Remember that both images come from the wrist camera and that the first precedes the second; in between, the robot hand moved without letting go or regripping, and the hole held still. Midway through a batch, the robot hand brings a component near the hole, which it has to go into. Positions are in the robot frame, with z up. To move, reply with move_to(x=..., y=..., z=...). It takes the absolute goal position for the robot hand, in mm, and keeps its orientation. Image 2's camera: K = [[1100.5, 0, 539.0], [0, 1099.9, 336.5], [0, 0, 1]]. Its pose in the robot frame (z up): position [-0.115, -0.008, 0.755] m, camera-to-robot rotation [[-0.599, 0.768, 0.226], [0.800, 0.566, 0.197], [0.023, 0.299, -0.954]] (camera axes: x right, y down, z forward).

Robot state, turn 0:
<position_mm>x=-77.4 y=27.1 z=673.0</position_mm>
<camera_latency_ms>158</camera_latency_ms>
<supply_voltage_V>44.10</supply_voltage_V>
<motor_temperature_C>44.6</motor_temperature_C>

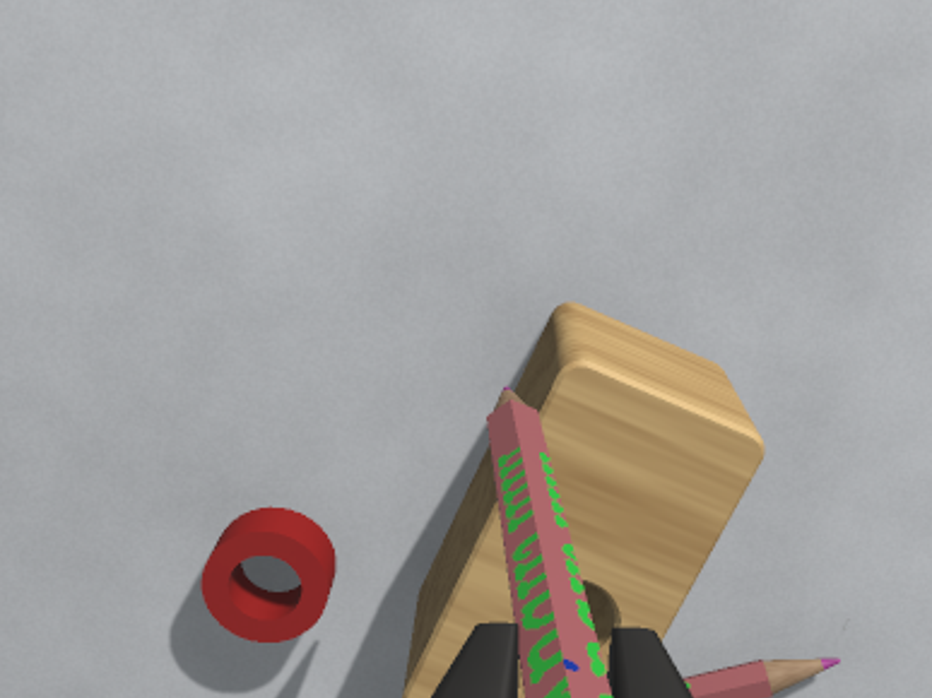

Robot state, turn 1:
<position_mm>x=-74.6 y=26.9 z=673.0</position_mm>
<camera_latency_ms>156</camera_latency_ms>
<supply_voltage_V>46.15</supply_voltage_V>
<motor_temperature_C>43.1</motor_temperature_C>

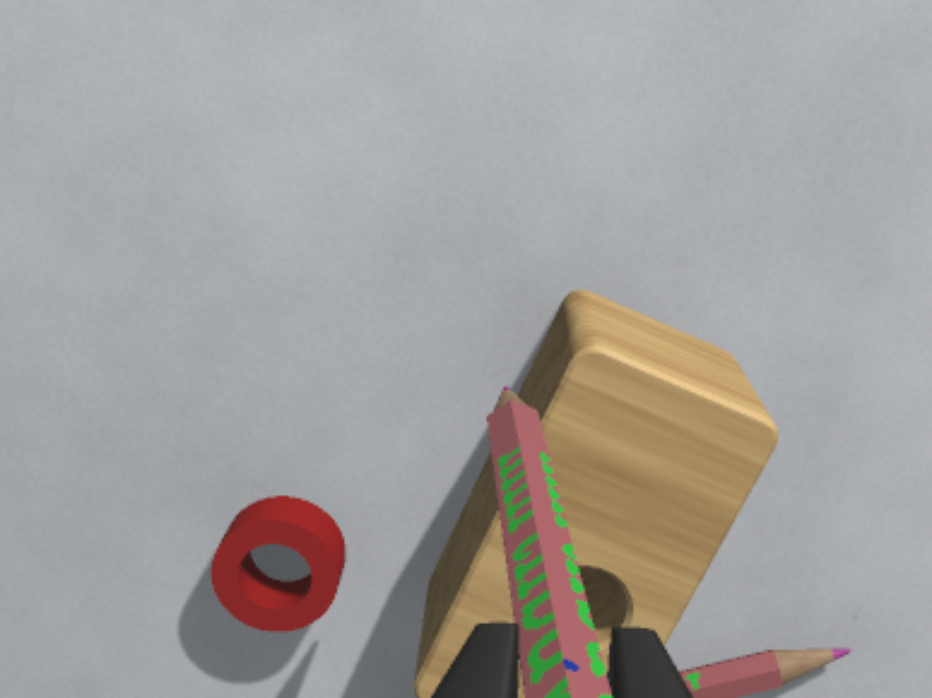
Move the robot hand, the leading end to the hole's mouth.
move_to(x=-51.1, y=58.9, z=669.1)
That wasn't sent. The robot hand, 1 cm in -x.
move_to(x=-84.6, y=26.9, z=673.0)
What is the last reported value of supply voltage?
46.15 V
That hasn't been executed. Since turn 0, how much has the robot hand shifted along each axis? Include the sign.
x=2.8 y=-0.2 z=0.0
